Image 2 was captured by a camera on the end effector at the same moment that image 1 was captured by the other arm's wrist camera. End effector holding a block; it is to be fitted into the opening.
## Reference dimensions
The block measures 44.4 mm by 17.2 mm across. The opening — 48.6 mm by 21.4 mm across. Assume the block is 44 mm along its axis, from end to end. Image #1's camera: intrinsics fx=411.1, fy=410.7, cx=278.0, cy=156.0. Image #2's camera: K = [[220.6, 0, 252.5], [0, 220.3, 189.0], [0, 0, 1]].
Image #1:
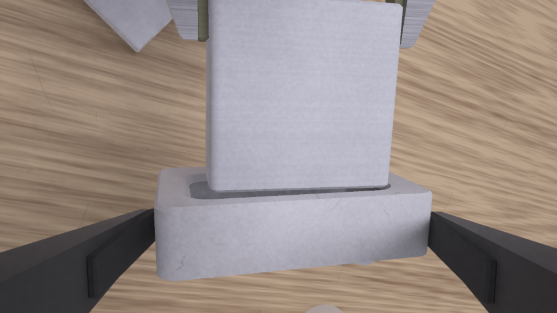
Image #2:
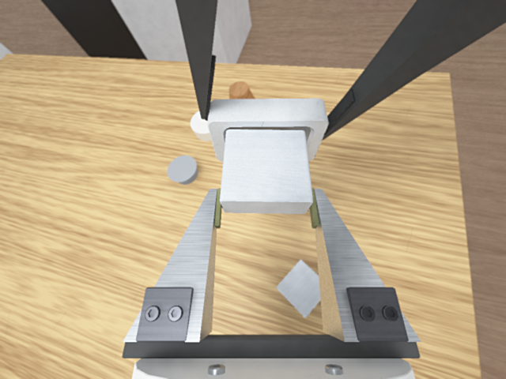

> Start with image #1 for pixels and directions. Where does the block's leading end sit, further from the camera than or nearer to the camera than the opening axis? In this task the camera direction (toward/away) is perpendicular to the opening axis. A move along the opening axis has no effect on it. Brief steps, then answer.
Image #1: leading end at [295, 181], opening at [285, 181]
Image #2: leading end at [265, 139], opening at [268, 141]
Let g be the gap along the axis, d the offset away from image #1's camera, and s the offset to the right in image #1
s ≈ 2.6 mm
In image #1 it looks 0.0 mm out along the axis: 0.97 g + 0.25 d = 0.0
In image #2 it looks -1.4 mm out along the axis: 0.78 g + 0.59 d - 0.22 s = -1.4
Solving: g = 0.5 mm, d = -2.1 mm
So: nearer
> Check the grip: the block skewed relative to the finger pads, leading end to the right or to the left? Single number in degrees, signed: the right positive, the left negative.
-1
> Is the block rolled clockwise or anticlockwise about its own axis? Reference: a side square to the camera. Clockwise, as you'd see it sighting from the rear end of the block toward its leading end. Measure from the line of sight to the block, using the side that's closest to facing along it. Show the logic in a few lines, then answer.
Across its leading end, its midline runs from [210, 183] to [372, 179]
Square to the camera, that would run from [211, 177] to [380, 185]
So it's rolled about 17° anticlockwise
So: anticlockwise
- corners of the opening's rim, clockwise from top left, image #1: [188, 175], [354, 169], [390, 187], [192, 198]
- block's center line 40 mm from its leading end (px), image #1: [302, 18]
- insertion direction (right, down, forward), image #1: [-0.02, 0.98, 0.19]
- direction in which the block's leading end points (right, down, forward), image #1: [-0.03, 0.98, 0.18]
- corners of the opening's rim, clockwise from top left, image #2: [225, 129], [312, 128], [305, 151], [229, 152]
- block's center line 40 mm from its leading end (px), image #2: [265, 201]
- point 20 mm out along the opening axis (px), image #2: [269, 169]
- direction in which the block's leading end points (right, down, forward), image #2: [0.02, -0.89, 0.45]
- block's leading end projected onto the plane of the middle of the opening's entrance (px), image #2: [264, 138]
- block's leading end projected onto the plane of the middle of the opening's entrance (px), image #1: [295, 183]
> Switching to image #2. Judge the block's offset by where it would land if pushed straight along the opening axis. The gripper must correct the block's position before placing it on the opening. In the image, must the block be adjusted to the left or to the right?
To the right
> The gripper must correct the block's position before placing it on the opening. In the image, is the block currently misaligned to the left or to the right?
To the left
